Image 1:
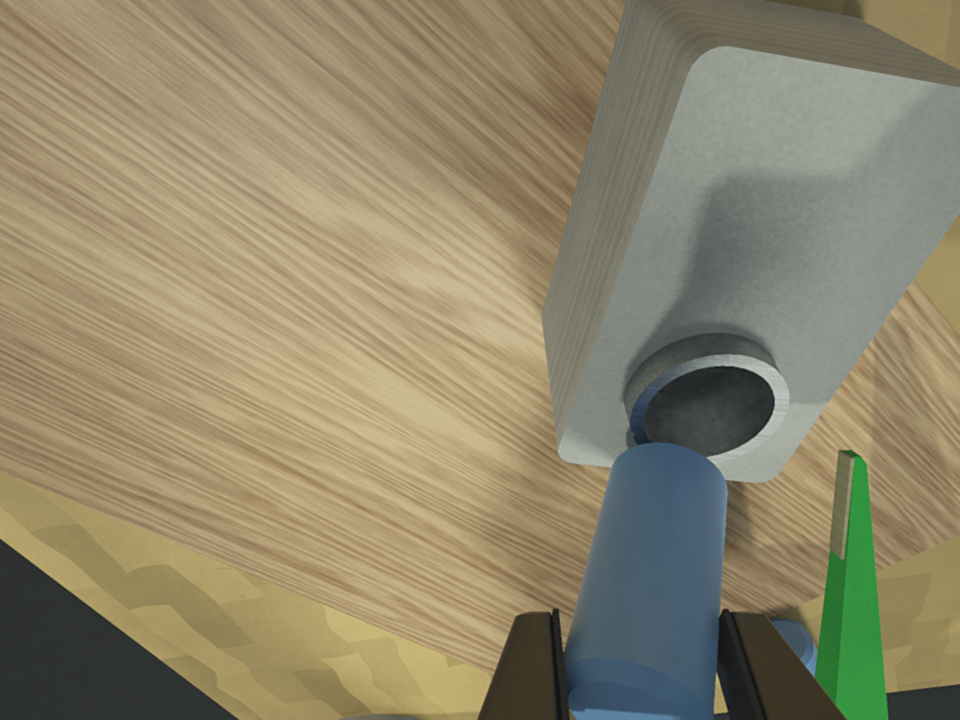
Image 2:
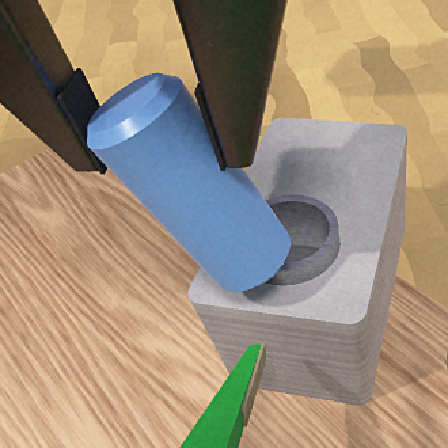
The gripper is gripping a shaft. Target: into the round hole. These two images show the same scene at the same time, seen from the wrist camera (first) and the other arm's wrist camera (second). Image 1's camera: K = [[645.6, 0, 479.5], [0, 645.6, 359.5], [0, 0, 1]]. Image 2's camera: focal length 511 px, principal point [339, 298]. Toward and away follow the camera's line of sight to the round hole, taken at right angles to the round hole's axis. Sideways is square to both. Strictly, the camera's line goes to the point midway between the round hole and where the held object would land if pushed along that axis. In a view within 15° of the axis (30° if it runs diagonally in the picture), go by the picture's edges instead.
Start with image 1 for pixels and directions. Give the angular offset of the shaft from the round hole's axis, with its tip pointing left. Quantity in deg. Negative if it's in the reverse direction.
-17
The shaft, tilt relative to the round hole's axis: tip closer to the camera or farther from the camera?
farther
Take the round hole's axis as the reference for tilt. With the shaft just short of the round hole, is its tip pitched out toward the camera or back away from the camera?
Back away from the camera
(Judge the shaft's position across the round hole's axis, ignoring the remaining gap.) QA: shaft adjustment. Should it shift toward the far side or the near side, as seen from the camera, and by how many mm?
Near side, 9.9 mm
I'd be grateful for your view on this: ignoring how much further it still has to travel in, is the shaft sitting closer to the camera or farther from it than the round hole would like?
farther
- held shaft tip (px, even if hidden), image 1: [668, 477]
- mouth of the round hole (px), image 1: [708, 414]
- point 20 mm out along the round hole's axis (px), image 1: [745, 510]
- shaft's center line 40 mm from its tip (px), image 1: [633, 689]
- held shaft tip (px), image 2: [256, 262]
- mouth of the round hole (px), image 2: [286, 230]
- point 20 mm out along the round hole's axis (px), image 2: [271, 167]
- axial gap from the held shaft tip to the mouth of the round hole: 2.8 mm
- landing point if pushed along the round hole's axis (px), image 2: [258, 270]
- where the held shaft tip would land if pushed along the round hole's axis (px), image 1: [664, 465]
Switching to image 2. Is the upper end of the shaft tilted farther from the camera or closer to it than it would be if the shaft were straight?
farther
